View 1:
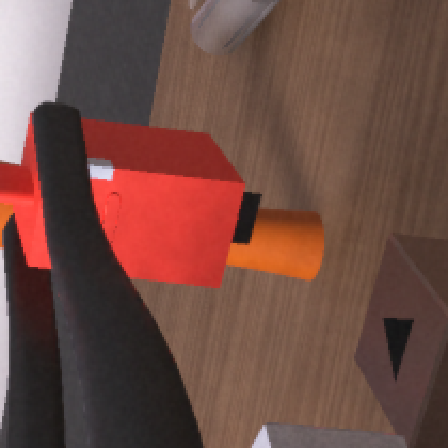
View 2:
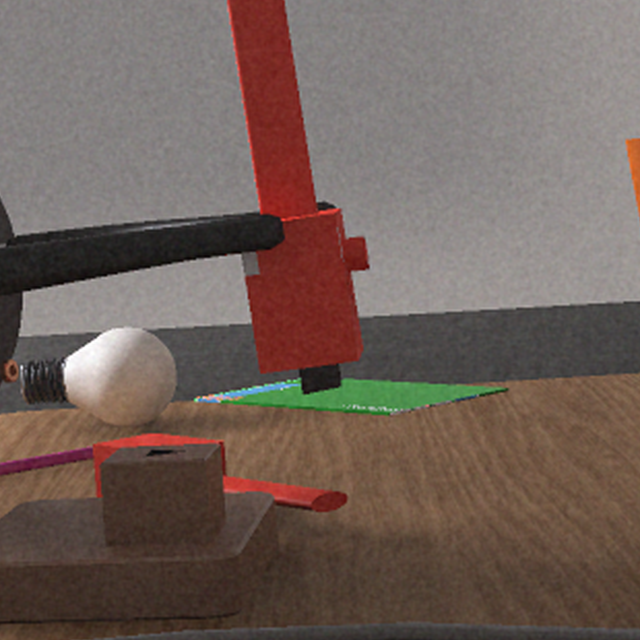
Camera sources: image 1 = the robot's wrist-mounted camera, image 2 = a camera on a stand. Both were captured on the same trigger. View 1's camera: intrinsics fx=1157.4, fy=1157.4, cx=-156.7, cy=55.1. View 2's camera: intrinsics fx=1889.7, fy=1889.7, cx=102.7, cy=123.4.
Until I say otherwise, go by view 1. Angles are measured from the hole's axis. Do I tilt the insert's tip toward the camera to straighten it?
Yes.
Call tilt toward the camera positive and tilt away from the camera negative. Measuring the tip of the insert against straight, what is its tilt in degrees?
-4°
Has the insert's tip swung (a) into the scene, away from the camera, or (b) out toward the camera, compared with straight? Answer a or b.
a
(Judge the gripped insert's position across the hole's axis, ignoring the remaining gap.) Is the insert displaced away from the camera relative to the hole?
Yes
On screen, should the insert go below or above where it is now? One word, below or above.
below
